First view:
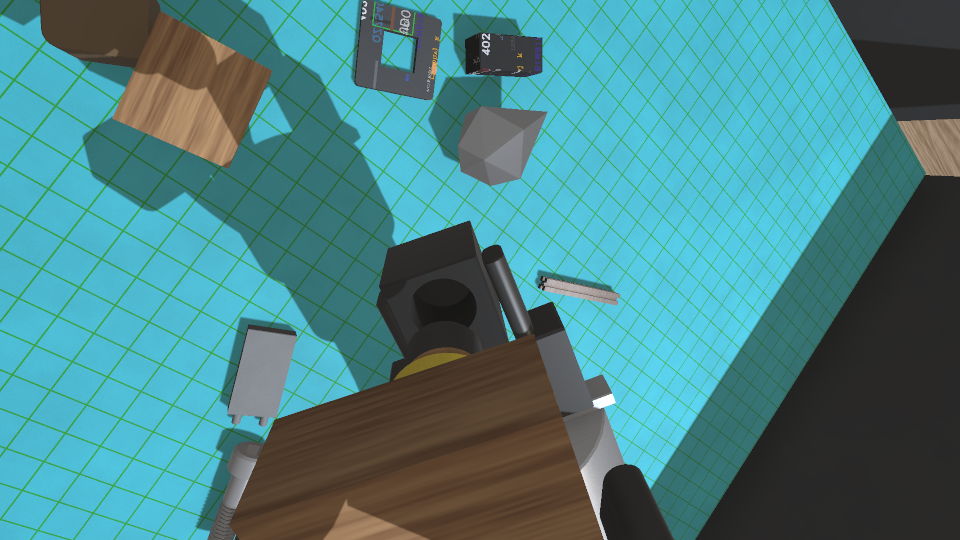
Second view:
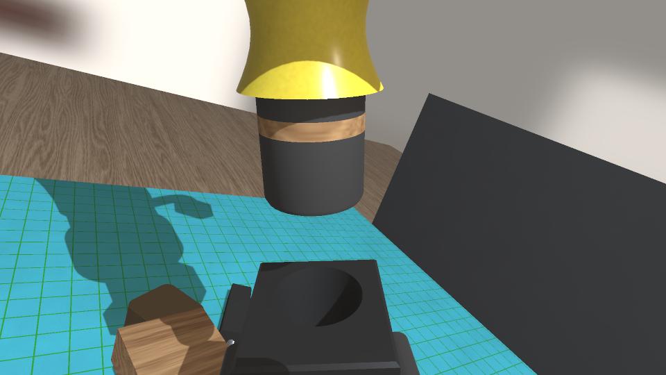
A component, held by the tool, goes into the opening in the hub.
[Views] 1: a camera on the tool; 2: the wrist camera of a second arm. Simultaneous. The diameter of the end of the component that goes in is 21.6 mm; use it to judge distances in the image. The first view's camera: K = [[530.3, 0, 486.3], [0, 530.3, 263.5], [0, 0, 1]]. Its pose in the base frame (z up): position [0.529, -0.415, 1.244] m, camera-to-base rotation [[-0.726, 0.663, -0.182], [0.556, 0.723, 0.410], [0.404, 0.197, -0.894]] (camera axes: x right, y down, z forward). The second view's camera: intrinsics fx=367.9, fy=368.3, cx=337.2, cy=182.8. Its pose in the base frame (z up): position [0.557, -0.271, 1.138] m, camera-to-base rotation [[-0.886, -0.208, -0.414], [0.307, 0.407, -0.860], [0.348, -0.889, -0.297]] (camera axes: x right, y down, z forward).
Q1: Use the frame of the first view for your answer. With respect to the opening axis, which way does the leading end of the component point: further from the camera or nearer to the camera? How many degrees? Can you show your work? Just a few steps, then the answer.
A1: Leading end at [444, 352]
50 mm back along its center line: [447, 487]
If it were straight, that would be at [448, 490]
The difference has a component of 2.1 px nearer to the camera
At about 3.83 px/mm, that's 2.1 / 3.83 = 0.5 mm
Its rear end leans asin(0.5 / 50) = 1° that way, so its leading end points further from the camera
Answer: 1 degree further
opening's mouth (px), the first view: [443, 309]
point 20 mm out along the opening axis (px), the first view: [444, 340]
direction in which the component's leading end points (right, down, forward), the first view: [-0.09, -0.38, 0.92]
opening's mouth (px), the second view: [318, 293]
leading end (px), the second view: [314, 194]
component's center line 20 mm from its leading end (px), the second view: [311, 103]
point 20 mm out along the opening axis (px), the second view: [315, 222]
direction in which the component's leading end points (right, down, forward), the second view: [0.01, 0.93, 0.38]
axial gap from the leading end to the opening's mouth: 26.8 mm
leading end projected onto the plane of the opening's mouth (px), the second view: [318, 293]
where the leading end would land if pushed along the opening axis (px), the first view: [443, 308]
